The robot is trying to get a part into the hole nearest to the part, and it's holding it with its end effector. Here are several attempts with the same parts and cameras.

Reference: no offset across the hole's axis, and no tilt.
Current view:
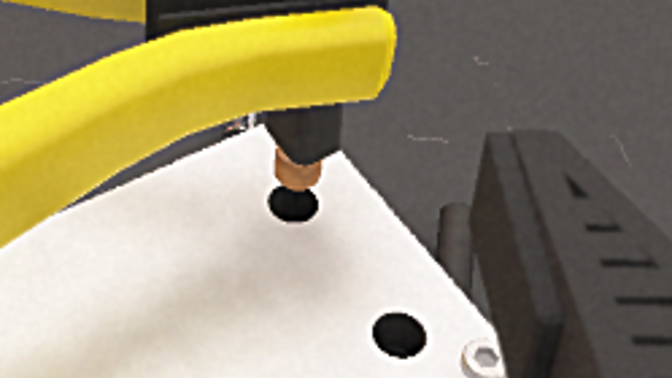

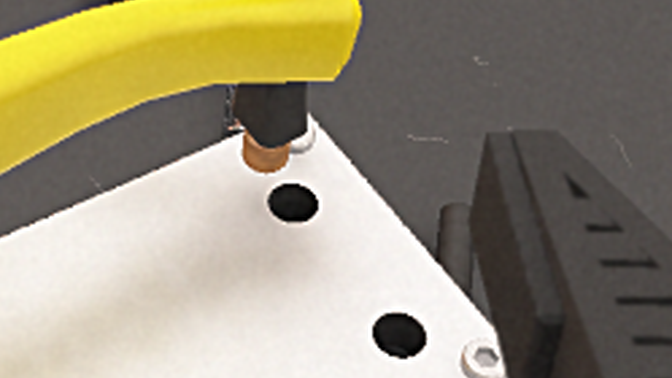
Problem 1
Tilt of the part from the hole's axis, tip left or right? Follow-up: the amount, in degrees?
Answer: 0°
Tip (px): (265, 156)
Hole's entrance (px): (293, 203)
